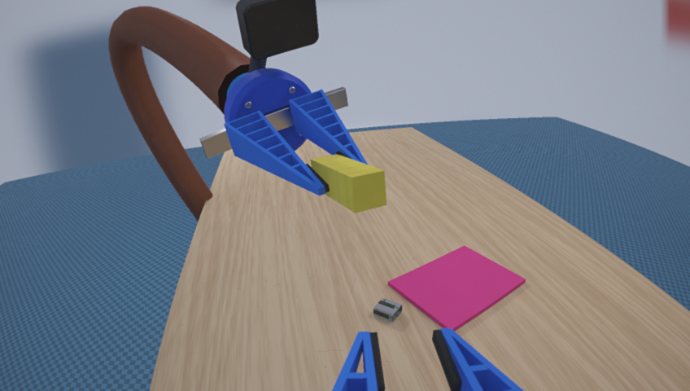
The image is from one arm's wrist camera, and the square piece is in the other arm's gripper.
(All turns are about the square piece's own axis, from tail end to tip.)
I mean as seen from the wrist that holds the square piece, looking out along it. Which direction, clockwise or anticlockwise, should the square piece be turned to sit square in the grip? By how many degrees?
Clockwise, 11°
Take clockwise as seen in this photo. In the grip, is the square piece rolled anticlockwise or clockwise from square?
Clockwise
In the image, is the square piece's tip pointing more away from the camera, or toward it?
Toward
